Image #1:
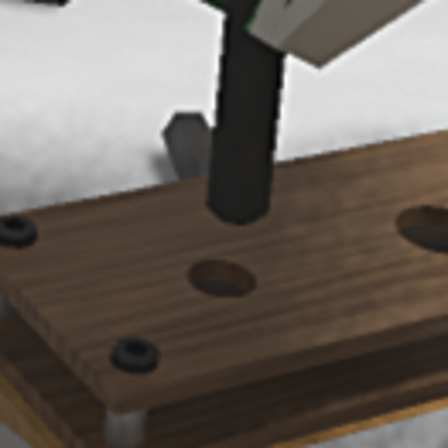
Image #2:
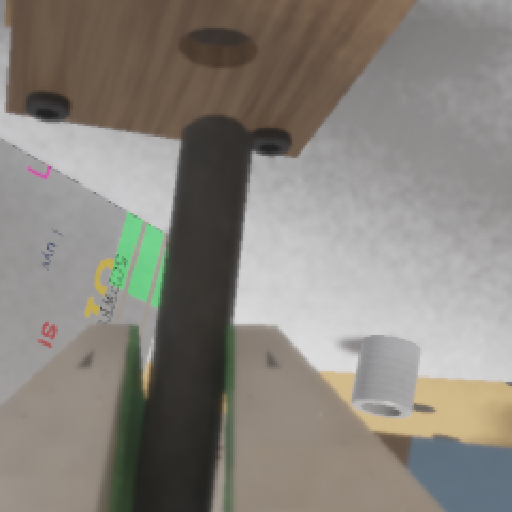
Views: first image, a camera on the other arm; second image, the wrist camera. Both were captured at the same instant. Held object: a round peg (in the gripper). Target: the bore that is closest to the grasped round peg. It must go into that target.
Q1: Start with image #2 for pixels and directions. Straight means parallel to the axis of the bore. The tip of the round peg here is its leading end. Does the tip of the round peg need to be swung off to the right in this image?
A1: No.
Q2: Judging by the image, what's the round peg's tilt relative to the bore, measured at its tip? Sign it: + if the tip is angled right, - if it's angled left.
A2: 3.1°
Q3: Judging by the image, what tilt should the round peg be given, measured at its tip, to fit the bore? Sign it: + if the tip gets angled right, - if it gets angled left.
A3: -3.1°
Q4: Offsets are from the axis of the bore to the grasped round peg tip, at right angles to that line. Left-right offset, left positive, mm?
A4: -0.7 mm
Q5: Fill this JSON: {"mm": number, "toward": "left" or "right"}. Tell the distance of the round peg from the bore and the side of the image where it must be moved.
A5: {"mm": 0.7, "toward": "left"}
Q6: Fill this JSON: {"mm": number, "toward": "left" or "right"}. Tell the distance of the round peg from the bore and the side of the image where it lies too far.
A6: {"mm": 0.7, "toward": "right"}
